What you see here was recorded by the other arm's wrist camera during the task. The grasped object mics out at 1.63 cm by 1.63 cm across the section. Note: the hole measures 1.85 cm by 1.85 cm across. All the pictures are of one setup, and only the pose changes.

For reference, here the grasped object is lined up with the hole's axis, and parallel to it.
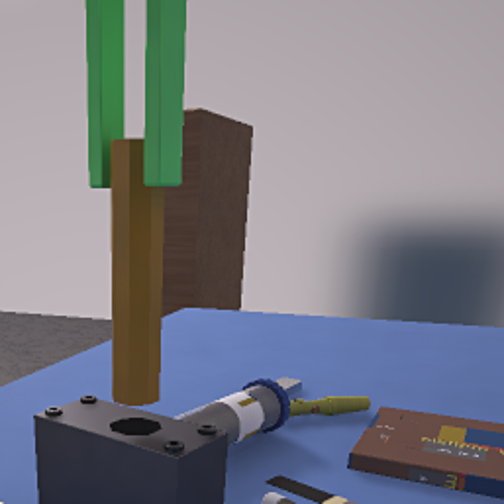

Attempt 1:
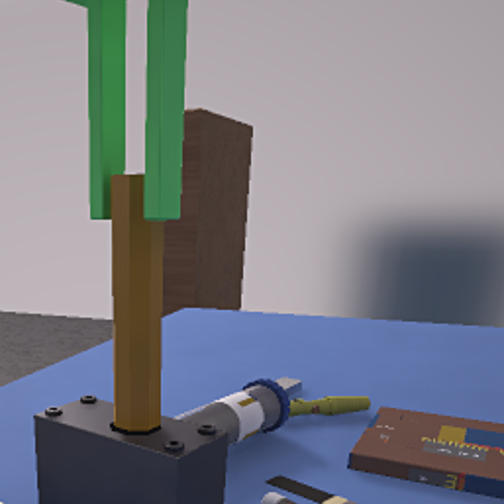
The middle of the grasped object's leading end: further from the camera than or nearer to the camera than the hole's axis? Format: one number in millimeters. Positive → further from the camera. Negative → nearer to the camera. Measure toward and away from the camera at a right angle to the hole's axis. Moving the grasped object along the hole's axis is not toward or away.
1.6

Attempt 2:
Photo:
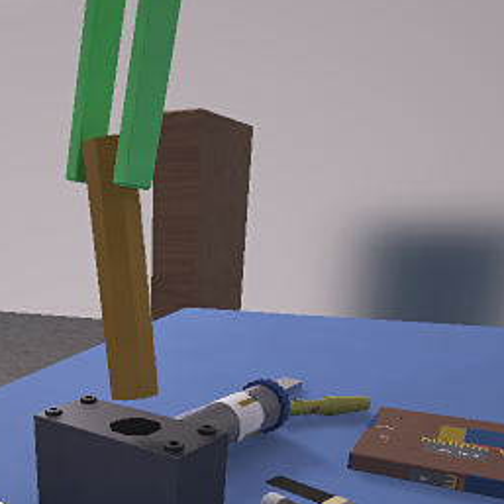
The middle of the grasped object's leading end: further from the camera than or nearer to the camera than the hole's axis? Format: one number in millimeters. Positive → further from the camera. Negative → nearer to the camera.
-2.2

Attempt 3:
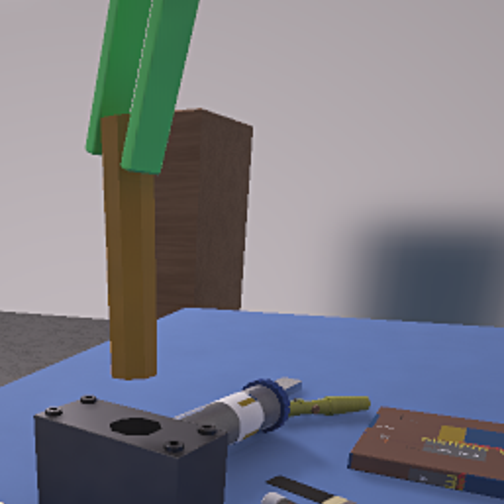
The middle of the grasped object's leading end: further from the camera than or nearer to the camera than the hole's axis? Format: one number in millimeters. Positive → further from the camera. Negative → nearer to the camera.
6.1

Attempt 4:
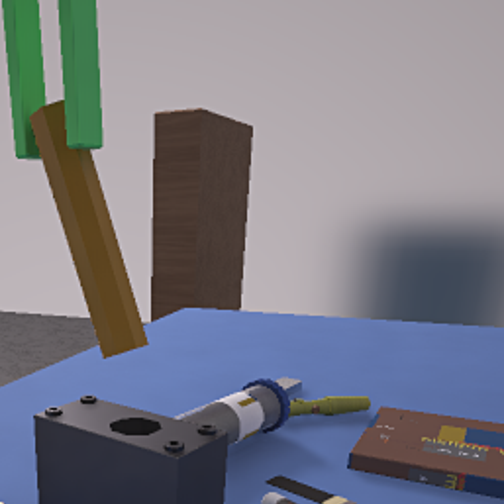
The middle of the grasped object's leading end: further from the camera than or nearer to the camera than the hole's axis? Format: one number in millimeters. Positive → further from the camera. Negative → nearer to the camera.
2.6

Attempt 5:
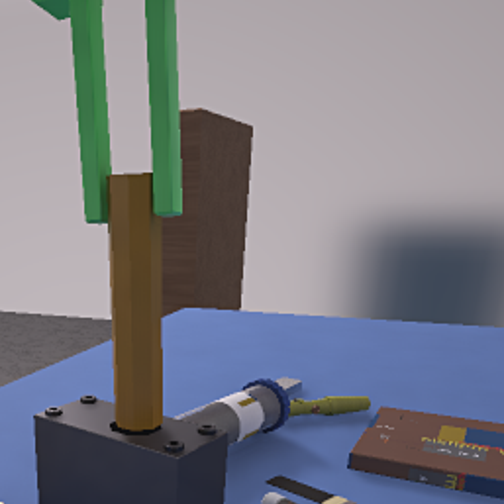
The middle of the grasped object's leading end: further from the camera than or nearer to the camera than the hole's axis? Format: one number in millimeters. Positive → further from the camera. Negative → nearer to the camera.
1.5

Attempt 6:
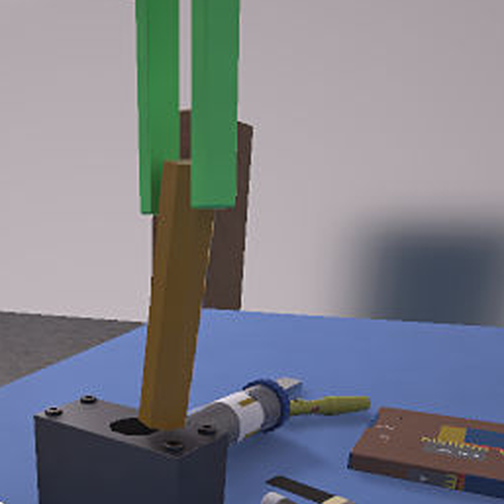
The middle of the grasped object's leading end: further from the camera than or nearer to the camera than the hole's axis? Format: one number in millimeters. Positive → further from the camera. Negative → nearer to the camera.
-3.7
